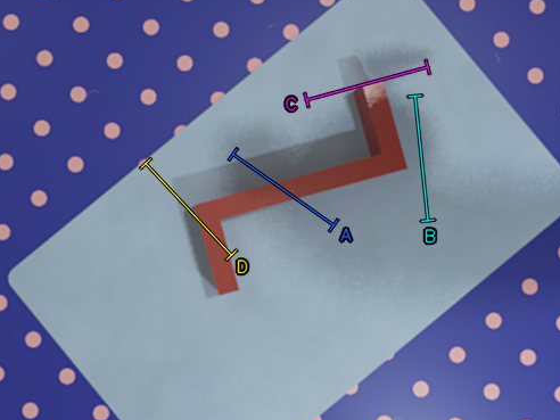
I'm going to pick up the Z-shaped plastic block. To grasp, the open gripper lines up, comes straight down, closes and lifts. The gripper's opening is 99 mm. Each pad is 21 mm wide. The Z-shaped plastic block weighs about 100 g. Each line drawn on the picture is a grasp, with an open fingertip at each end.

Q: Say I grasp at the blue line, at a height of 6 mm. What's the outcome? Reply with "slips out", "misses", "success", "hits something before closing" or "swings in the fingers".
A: success
